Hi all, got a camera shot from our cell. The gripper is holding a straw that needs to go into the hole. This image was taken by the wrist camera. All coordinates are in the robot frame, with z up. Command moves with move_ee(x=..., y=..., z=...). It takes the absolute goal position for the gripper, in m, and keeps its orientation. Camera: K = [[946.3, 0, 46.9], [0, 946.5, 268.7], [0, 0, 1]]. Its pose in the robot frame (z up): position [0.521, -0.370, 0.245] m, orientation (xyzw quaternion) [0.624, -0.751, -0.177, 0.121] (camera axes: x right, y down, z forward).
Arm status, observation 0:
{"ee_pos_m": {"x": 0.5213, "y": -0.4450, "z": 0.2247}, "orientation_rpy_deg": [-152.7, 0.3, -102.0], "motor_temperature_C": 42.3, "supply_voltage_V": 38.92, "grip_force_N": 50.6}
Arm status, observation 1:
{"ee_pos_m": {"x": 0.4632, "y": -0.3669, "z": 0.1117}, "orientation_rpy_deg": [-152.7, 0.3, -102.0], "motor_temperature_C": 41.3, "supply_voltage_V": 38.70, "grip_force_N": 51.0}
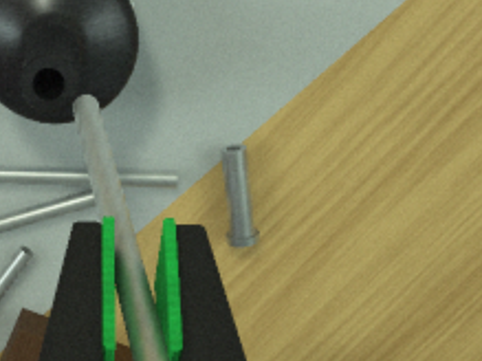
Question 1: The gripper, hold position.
move_ee(x=0.4632, y=-0.3669, z=0.1117)
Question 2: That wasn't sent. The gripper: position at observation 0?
{"x": 0.5213, "y": -0.4450, "z": 0.2247}
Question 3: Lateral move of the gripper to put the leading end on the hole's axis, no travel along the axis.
move_ee(x=0.4674, y=-0.3605, z=0.1117)
